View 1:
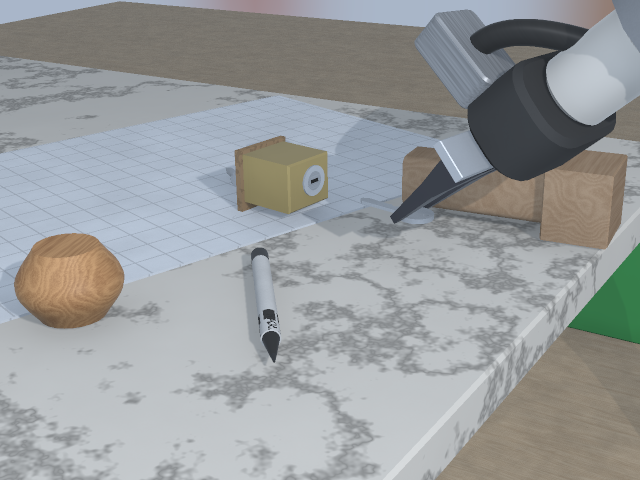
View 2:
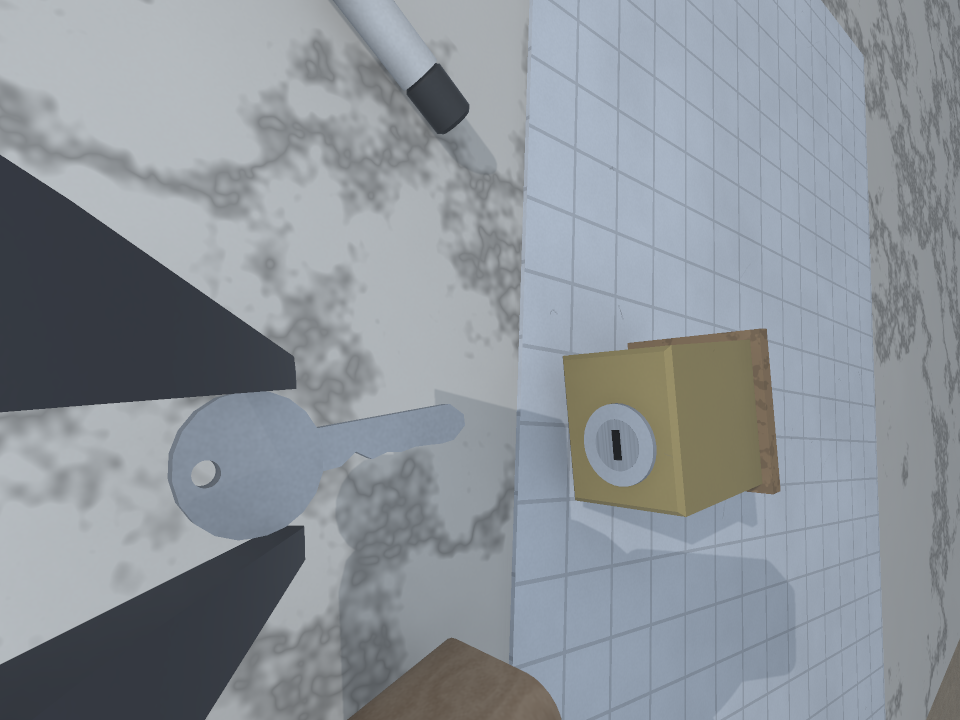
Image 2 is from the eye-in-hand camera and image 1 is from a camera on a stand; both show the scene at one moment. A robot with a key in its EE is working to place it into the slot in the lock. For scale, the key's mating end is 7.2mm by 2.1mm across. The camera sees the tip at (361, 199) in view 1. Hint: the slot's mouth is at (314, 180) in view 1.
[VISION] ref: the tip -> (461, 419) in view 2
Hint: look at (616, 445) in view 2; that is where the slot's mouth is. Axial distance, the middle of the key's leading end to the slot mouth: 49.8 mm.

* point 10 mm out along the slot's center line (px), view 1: (325, 183)
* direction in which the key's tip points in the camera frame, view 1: [-0.79, -0.25, 0.56]
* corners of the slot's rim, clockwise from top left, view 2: (611, 429), (619, 430), (622, 460), (613, 460)
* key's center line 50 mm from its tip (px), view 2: (182, 477)
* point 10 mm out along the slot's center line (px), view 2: (591, 451)
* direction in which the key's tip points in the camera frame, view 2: [0.78, -0.11, 0.62]
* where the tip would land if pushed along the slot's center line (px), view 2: (615, 395)
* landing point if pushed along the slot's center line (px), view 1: (302, 184)
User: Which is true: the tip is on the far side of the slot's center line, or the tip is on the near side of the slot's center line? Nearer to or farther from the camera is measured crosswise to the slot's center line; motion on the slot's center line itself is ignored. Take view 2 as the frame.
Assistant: near side
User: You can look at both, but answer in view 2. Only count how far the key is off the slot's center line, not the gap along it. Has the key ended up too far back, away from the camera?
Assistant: No
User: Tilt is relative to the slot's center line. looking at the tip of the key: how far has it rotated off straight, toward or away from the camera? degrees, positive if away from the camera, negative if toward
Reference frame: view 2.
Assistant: -3°
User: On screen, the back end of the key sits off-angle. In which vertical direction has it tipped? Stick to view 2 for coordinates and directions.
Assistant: Down
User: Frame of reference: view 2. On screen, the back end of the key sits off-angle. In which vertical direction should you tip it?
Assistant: Up
